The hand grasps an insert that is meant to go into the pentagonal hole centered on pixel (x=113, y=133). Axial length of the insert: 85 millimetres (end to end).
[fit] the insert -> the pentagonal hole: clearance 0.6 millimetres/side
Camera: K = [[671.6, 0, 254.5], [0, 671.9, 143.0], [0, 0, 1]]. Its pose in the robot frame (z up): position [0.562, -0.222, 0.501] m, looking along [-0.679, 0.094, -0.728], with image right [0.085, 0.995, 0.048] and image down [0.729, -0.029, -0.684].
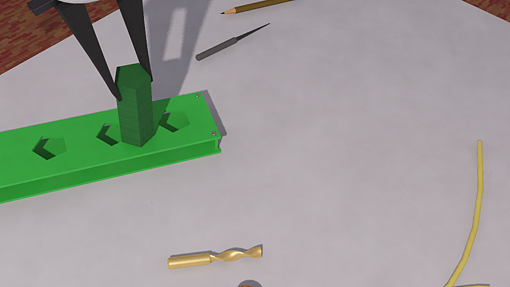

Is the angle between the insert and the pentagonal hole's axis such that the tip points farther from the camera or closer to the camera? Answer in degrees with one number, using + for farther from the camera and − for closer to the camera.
7.1

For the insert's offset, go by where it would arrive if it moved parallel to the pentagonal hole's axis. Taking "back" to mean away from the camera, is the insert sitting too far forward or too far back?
too far forward

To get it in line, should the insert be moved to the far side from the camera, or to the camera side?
To the far side from the camera, 9.9 mm.

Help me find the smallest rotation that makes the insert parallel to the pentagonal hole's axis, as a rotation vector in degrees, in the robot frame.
[1, -7, 0]

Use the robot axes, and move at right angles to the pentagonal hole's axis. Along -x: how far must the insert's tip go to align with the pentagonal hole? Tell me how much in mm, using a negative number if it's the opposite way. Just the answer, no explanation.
6.7

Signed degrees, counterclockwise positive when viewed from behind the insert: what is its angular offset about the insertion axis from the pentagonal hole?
+17.3
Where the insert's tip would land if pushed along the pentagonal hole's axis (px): (137, 137)

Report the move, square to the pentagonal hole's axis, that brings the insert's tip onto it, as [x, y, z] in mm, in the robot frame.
[-6.7, -23.5, 0.0]
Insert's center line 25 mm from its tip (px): (135, 118)
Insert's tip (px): (136, 134)
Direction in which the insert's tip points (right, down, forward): [-0.08, 0.59, 0.80]
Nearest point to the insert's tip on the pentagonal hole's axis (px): (113, 129)
